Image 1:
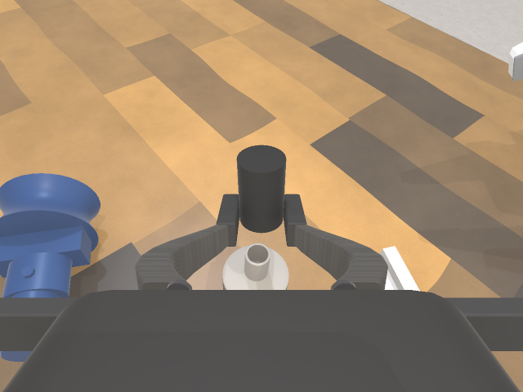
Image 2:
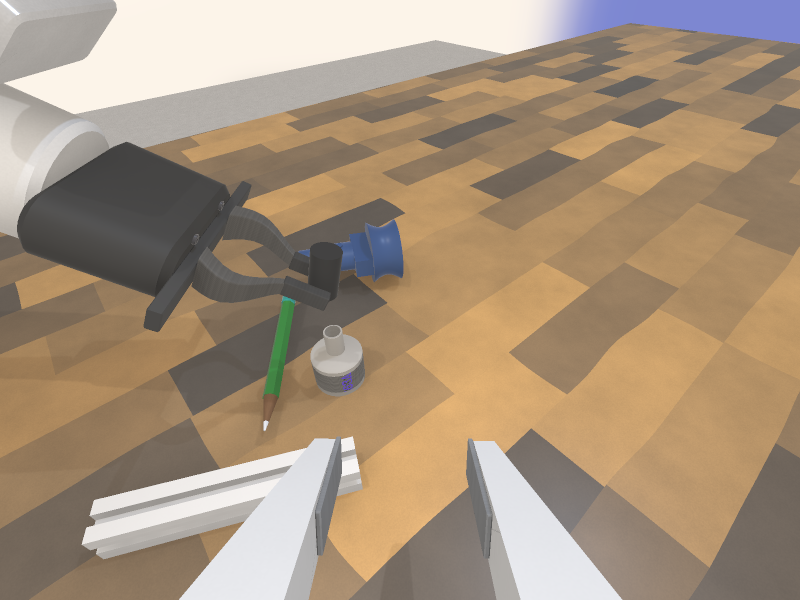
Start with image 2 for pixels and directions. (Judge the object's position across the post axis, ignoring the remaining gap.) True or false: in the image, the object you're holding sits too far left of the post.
True
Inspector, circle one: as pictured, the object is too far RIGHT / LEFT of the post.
Left
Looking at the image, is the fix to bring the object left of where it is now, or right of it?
The fix is to bring it right.
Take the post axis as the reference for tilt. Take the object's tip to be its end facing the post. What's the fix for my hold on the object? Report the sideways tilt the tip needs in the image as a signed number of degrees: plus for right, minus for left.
12°
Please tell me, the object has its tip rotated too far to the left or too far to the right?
Too far to the left.
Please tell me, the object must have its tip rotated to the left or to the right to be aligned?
To the right.
